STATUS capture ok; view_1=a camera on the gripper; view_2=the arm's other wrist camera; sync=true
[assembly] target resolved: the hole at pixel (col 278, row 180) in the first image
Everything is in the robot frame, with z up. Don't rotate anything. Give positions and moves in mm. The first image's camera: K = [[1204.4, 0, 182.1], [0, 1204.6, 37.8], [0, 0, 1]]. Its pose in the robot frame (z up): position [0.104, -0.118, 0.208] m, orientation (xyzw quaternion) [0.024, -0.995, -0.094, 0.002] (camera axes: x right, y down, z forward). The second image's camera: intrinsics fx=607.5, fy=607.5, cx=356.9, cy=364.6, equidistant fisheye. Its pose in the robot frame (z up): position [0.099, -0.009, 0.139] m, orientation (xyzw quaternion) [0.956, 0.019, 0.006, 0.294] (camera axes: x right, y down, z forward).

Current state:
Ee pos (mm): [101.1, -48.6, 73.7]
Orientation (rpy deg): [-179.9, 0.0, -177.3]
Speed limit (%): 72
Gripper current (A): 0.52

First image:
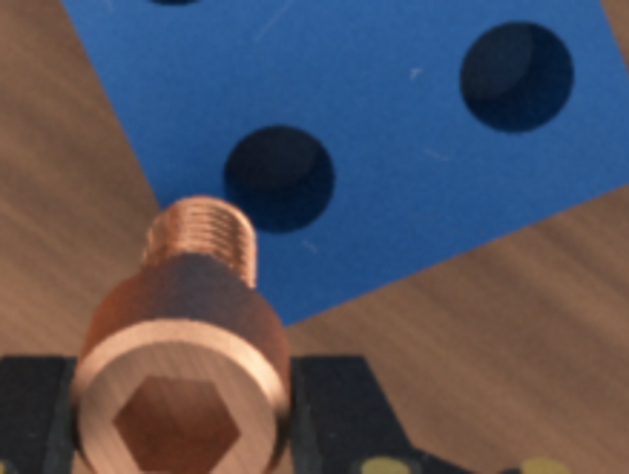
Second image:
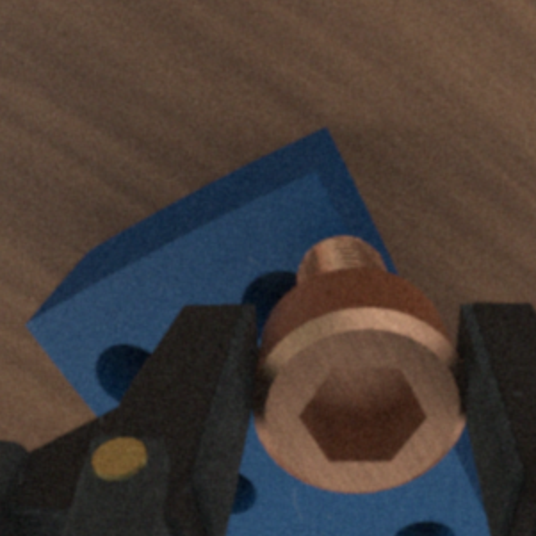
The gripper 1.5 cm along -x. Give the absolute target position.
[86.1, -48.6, 73.7]
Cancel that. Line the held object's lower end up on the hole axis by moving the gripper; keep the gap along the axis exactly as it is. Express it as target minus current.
[-10.9, -9.1, 0.0]
